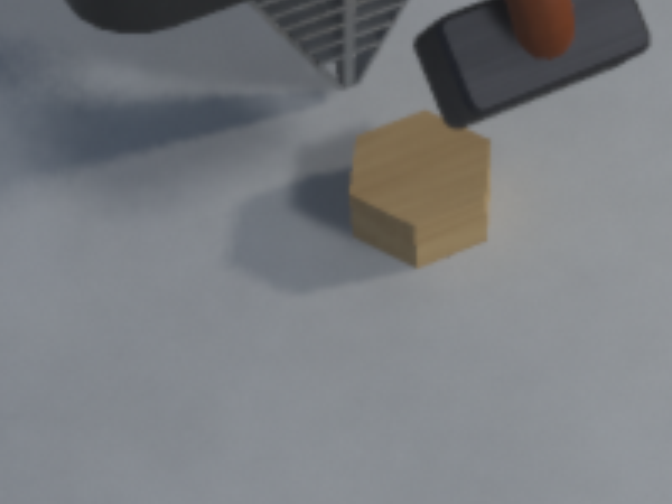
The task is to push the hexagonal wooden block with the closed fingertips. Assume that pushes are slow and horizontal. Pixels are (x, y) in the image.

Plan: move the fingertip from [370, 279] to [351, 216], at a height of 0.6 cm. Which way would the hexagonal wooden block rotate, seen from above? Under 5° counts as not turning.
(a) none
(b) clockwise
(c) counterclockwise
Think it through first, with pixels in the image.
In the image, it goes mostly up.
The center of mass is at [421, 188]. Projected to the push's height, it's at [421, 195].
The push's line passes left of the center of mass.
Pushing up, left of the center of mass, turns it clockwise.
Answer: b
